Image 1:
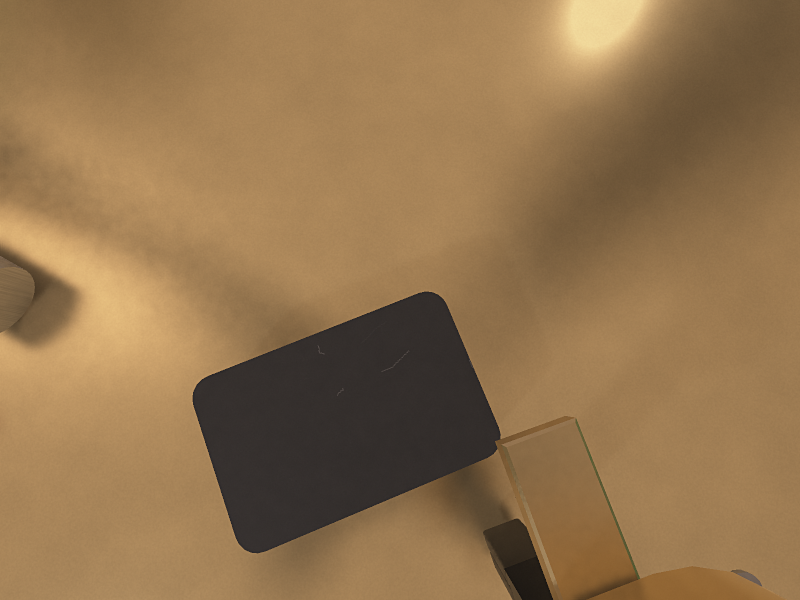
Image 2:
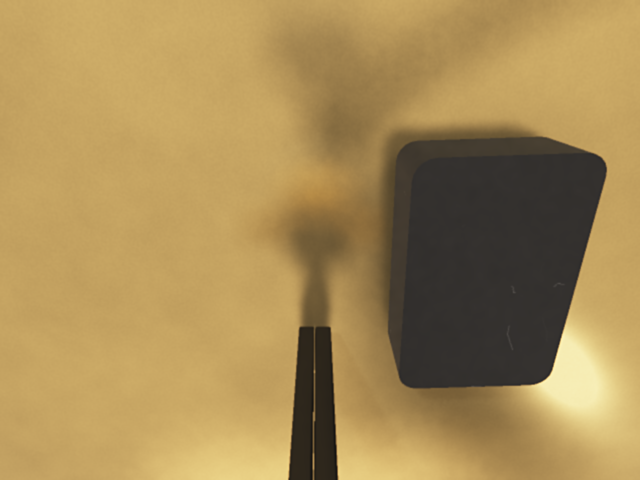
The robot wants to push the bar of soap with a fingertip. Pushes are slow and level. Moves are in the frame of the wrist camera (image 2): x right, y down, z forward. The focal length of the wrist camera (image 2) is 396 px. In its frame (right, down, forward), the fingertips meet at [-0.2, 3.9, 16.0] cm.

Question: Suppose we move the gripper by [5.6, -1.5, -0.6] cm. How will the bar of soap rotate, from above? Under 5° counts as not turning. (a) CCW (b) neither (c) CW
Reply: a

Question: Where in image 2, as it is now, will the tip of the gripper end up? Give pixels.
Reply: [458, 303]

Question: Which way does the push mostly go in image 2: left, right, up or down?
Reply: right
